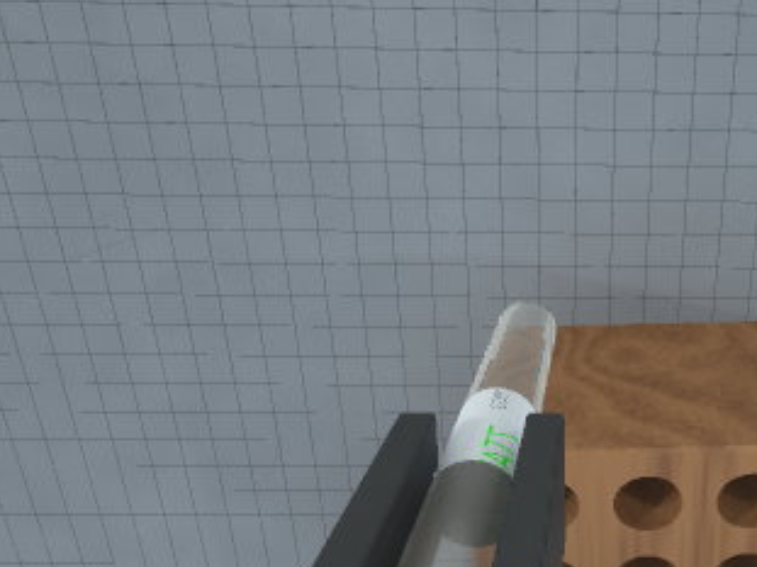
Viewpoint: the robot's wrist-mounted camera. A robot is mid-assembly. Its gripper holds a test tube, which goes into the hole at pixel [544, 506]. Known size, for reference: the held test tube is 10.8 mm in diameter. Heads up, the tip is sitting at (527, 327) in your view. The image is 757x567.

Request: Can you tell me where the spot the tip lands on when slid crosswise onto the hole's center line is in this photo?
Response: (543, 515)

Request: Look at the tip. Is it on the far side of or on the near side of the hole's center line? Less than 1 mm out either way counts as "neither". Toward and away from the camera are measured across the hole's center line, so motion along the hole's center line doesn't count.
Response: near side

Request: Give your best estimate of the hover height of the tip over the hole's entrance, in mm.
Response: 2.6 mm

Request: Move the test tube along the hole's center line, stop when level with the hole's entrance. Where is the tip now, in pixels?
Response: (528, 320)

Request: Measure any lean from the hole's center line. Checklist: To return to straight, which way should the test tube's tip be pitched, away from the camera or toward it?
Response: The tip should be pitched 12° toward the camera.

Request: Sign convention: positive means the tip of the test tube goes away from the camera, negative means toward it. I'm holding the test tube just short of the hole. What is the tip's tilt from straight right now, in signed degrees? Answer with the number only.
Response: 12

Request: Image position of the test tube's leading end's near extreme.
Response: (529, 302)

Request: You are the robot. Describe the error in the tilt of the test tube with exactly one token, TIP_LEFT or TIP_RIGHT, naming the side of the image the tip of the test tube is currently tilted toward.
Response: TIP_RIGHT

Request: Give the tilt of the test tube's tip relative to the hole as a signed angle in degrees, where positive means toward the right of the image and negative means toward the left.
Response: +3°

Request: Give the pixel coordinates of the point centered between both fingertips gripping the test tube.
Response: (484, 475)

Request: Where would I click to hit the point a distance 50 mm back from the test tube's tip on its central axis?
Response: (491, 448)

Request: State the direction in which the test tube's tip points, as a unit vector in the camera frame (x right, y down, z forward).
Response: [0.01, -0.23, 0.97]

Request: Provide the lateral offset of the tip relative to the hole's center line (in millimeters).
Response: 44.7 mm
